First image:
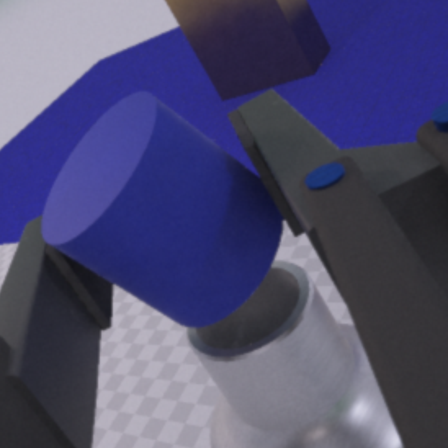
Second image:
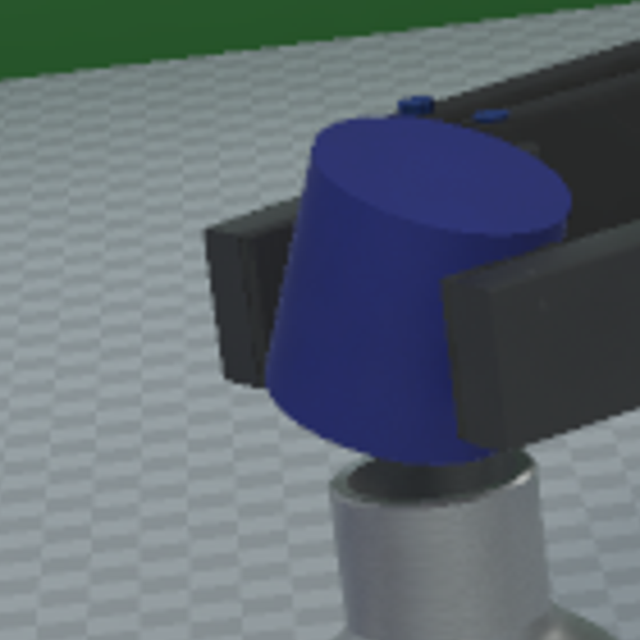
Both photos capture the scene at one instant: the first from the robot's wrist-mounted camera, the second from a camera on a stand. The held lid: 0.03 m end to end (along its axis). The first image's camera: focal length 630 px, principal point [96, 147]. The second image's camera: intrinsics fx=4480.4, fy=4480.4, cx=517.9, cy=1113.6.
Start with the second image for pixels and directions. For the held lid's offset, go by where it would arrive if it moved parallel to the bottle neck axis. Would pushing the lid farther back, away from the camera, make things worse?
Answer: No

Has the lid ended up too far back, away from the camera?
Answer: No

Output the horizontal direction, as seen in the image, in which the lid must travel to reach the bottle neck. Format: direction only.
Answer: right

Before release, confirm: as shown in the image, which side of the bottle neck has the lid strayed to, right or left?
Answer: Left

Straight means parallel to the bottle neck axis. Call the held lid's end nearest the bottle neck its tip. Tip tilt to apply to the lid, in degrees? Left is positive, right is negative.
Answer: -18.1°
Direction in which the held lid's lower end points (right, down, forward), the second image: [-0.22, 0.80, 0.56]
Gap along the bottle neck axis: 9.7 mm
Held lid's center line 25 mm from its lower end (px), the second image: [433, 210]

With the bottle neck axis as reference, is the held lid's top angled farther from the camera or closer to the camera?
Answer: Closer

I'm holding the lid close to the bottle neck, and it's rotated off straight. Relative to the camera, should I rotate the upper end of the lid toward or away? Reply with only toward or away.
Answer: away
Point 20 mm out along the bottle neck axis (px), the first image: [192, 221]
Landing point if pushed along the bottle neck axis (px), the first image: [244, 290]
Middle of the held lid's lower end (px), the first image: [219, 251]
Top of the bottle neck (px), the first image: [245, 305]
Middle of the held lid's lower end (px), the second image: [389, 403]
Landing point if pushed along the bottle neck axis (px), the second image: [399, 481]
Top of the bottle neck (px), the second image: [431, 471]
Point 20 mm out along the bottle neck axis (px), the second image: [412, 309]
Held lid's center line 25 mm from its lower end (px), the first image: [116, 179]
